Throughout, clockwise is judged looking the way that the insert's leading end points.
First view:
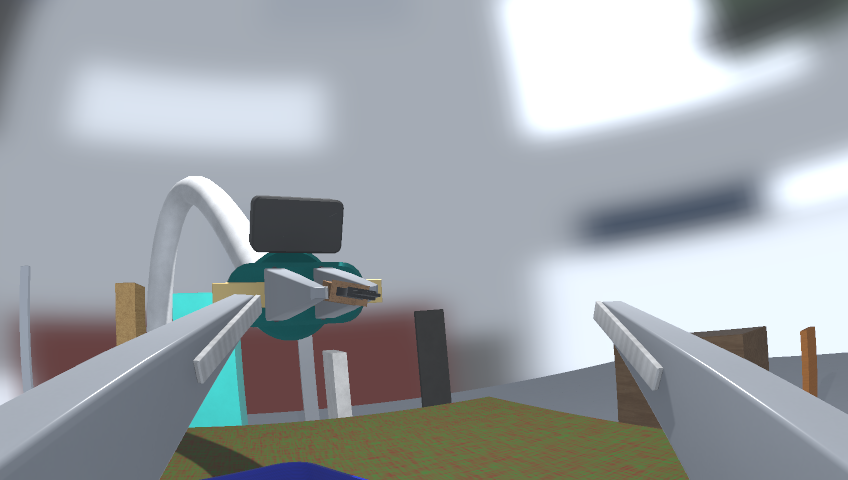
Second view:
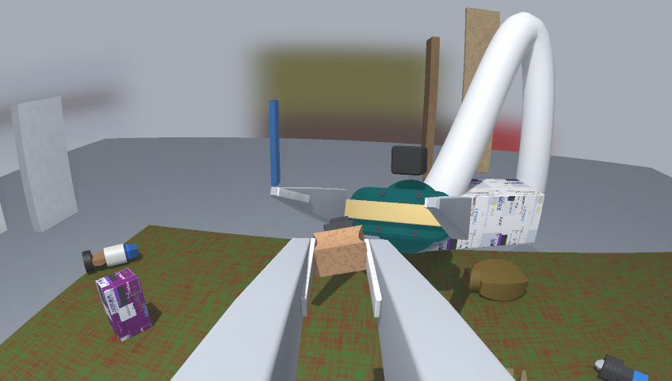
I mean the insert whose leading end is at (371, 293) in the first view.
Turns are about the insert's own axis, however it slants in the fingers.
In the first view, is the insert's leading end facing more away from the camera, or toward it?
Toward

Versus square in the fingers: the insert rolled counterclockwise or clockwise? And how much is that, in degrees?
11.2 degrees counterclockwise
